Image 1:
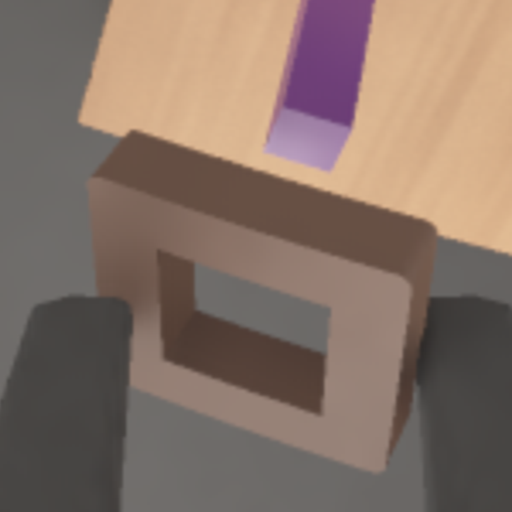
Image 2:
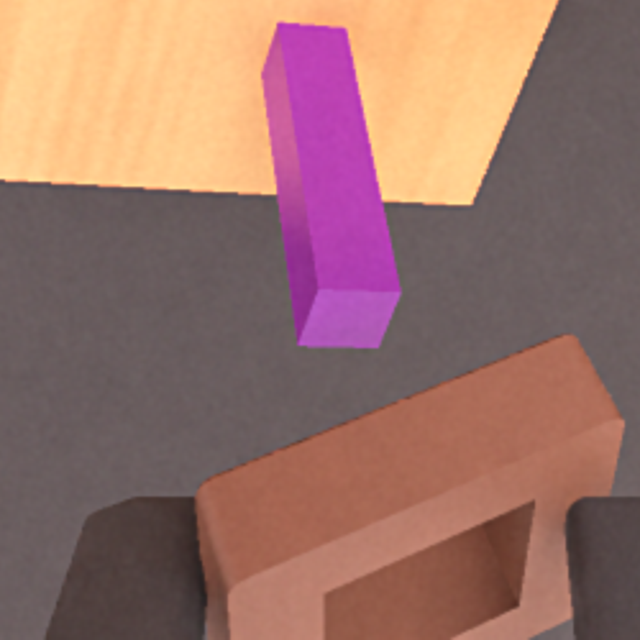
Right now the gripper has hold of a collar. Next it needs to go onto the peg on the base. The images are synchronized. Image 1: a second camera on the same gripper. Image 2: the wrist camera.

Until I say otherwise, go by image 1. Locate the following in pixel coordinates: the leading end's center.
(273, 283)
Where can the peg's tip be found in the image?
(307, 140)
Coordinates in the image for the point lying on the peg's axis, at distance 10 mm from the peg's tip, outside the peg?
(287, 230)
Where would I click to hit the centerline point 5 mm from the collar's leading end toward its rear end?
(246, 327)
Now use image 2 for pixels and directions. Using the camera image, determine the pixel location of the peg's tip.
(349, 319)
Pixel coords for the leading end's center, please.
(388, 506)
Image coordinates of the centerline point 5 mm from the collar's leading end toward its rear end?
(421, 584)
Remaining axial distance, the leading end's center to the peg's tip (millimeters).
14.5 mm
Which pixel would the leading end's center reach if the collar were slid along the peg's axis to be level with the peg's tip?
(353, 306)
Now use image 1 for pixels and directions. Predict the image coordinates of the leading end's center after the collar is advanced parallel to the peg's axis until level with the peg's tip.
(302, 150)
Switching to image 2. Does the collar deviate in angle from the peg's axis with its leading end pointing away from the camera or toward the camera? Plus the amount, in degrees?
Toward, 6 degrees
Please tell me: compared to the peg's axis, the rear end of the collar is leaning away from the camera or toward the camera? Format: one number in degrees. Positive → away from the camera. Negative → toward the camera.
6
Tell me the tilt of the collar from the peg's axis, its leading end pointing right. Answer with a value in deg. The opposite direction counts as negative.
-13
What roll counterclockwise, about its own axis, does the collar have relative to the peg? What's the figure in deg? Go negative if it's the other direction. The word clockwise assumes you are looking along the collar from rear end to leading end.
16
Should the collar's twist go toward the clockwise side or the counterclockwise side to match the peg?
clockwise
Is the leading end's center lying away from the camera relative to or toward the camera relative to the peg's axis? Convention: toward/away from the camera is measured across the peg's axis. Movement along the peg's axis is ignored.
Toward
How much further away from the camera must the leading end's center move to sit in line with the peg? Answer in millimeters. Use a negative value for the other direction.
1.3
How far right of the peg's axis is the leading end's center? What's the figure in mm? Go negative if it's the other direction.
0.5
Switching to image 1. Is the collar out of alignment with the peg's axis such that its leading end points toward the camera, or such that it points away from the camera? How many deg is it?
Away, 2 degrees
